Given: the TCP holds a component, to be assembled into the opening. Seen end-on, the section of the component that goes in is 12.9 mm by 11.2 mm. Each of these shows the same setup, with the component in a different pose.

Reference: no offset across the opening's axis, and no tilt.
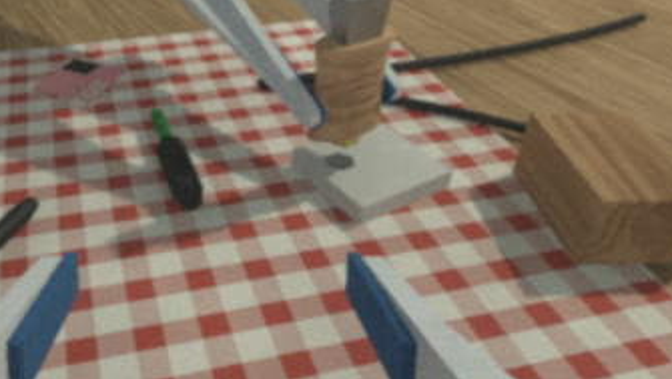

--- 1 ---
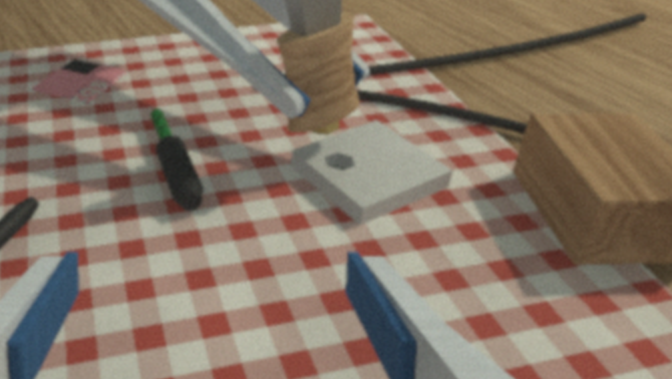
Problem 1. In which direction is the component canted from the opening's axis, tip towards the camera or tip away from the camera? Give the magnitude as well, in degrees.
1 deg towards
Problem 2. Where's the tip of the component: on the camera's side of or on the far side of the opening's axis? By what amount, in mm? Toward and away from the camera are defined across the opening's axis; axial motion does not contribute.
10.2 mm to the far side
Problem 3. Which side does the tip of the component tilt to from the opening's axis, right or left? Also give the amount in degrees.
10 deg right

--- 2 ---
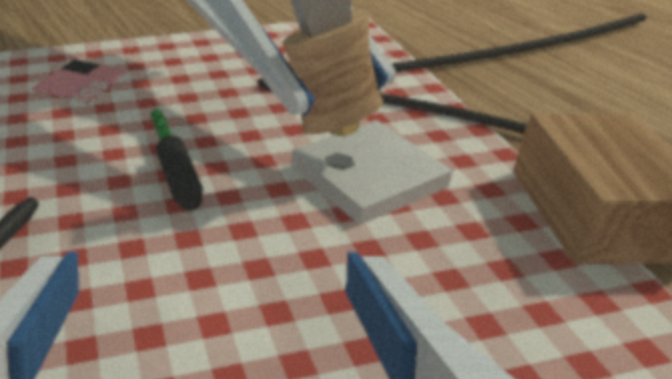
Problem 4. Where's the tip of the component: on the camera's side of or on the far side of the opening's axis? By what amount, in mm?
2.6 mm to the far side
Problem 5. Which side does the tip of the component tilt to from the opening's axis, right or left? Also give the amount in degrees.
15 deg right

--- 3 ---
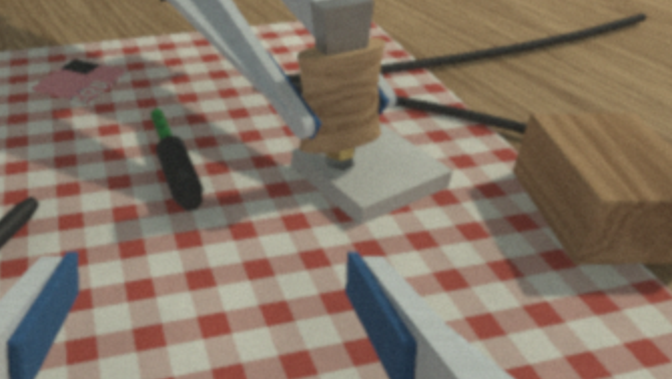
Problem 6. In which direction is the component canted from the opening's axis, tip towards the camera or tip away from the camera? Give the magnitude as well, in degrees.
5 deg towards
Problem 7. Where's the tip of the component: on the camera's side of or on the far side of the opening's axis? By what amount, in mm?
3.1 mm to the camera's side
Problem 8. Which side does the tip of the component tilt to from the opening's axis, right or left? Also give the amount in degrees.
6 deg right

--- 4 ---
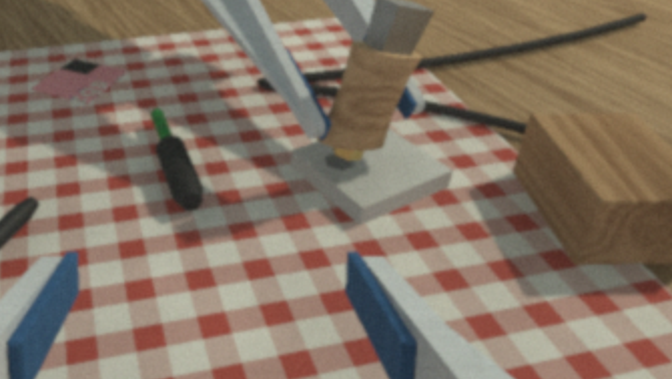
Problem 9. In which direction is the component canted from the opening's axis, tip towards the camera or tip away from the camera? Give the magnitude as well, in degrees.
13 deg towards
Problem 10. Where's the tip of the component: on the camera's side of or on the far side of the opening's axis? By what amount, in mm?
4.7 mm to the camera's side
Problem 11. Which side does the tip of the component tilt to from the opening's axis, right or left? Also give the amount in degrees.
13 deg left

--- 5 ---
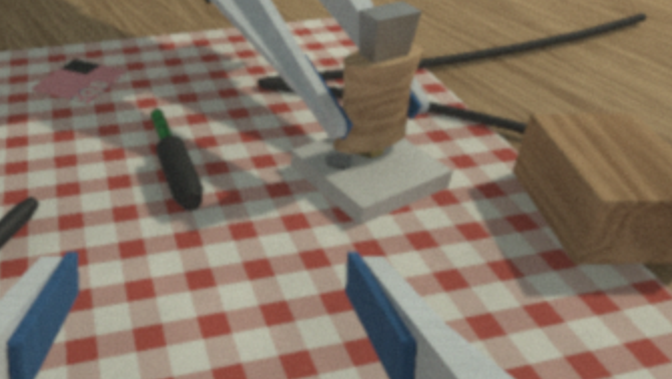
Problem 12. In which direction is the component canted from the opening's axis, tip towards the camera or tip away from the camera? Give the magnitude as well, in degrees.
0 deg
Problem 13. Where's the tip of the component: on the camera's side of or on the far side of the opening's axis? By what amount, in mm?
10.5 mm to the far side
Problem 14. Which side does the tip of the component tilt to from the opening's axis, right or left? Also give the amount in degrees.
0 deg

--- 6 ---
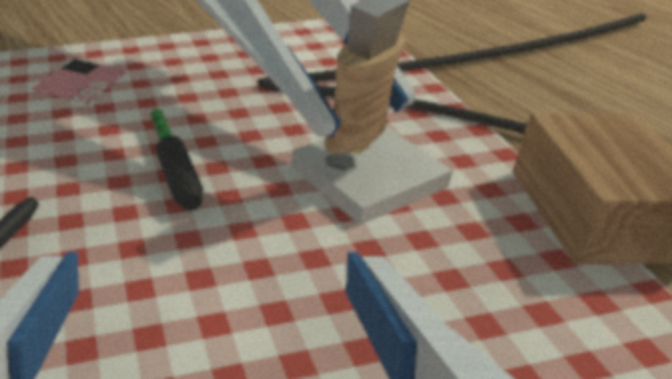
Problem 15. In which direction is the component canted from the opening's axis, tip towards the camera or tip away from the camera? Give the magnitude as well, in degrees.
4 deg away
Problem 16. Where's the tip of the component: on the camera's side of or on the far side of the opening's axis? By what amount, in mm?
1.6 mm to the far side
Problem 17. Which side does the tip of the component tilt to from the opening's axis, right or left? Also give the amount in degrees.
2 deg left

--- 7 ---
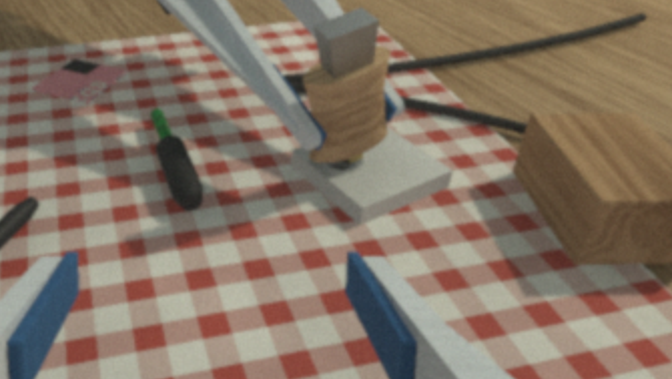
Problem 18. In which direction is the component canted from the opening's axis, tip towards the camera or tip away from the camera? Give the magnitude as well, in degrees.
9 deg away
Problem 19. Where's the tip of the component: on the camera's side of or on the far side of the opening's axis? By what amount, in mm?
2.9 mm to the far side
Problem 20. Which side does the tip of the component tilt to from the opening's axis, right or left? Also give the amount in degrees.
7 deg right
